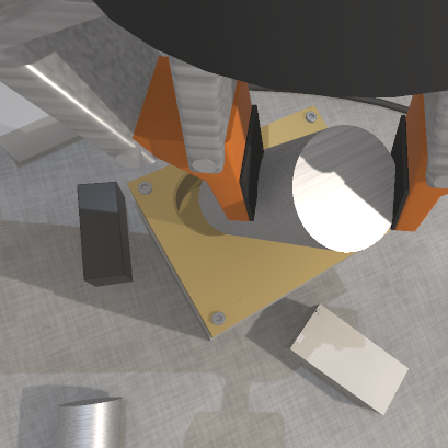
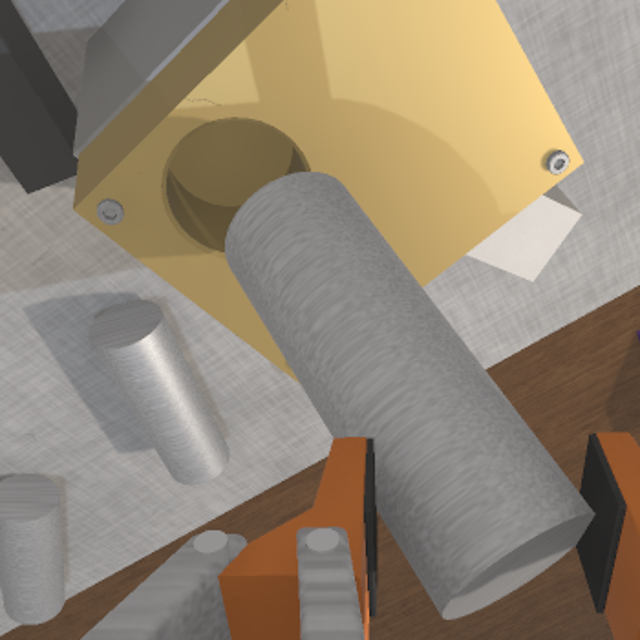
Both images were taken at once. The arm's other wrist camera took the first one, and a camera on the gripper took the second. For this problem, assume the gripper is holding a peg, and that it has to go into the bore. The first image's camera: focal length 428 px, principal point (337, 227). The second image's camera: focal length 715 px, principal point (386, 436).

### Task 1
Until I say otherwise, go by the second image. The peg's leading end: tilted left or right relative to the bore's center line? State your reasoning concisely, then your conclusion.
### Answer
Leading end at (291, 233)
50 mm back along its center line: (405, 400)
If it were straight, that would be at (334, 377)
The difference has a component of 67.7 px right
At about 5.45 px/mm, that's 67.7 / 5.45 = 12.4 mm
Its rear end leans asin(12.4 / 50) = 14° that way, so its leading end points left
=> left

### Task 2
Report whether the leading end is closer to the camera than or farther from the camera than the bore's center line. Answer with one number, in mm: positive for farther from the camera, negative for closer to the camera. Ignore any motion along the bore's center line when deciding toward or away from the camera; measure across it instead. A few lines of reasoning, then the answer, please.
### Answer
The second image: leading end at (291, 233), bore at (239, 193)
The first image: leading end at (236, 198), bore at (214, 198)
Let g be the gap along the axis, d the offset away from the second image's camera, and s the offset to the right in the second image
s ≈ 8.9 mm
In the second image it looks 9.8 mm out along the axis: 0.45 g + 0.89 d - 0.05 s = 9.8
In the first image it looks 0.9 mm out along the axis: 0.31 g - 0.95 d + 0.03 s = 0.9
Solving: g = 14.6 mm, d = 4.1 mm
=> +4.1

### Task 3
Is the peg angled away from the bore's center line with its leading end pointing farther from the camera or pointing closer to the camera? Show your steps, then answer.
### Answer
Leading end at (291, 233)
50 mm back along its center line: (405, 400)
If it were straight, that would be at (334, 377)
The difference has a component of 52.2 px farther from the camera
At about 4.0 px/mm, that's 52.2 / 4.0 = 13.0 mm
Its rear end leans asin(13.0 / 50) = 15° that way, so its leading end points closer to the camera
=> closer
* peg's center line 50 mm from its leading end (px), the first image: (285, 194)
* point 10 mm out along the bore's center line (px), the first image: (214, 191)
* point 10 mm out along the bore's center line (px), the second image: (244, 215)
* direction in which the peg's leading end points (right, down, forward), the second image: [-0.49, -0.76, 0.42]
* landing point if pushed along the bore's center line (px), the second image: (281, 201)
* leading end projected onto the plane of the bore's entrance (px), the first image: (234, 208)

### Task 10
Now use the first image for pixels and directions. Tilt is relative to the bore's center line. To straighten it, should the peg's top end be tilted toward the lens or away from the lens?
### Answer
Away from the lens, 14 degrees.

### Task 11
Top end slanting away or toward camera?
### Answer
toward
